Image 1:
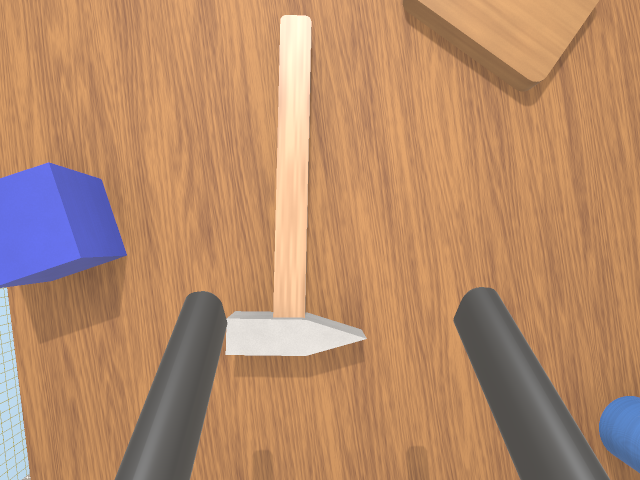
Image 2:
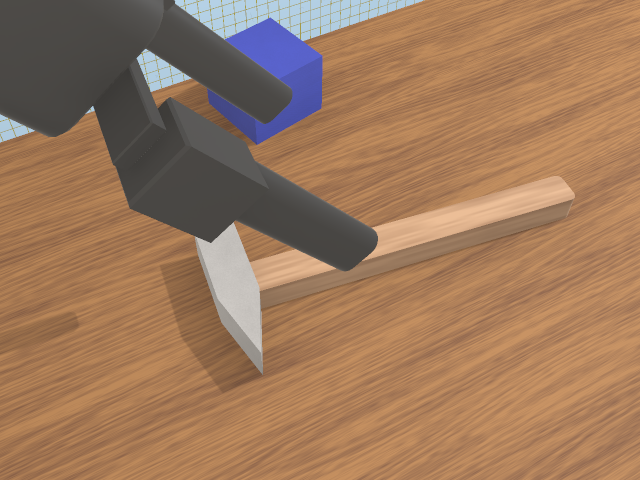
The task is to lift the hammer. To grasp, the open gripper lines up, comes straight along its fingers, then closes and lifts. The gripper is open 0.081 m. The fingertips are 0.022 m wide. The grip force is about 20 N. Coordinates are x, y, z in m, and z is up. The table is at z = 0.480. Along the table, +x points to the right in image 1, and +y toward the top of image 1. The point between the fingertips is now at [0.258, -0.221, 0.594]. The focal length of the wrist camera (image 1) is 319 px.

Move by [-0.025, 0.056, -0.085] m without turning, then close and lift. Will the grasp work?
No

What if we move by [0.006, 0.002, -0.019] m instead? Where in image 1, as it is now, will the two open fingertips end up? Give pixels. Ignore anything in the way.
[252, 295] and [448, 292]

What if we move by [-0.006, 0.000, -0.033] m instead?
[231, 294] and [409, 291]

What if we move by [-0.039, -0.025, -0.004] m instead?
[118, 377] and [345, 372]

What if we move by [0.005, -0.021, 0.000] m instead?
[238, 368] and [469, 364]

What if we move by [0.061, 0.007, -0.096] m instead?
[359, 268] and [482, 266]

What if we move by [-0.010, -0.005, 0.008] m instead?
[187, 330] and [435, 325]

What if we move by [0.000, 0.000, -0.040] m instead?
[248, 292] and [418, 289]

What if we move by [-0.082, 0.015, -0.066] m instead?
[108, 258] and [256, 256]
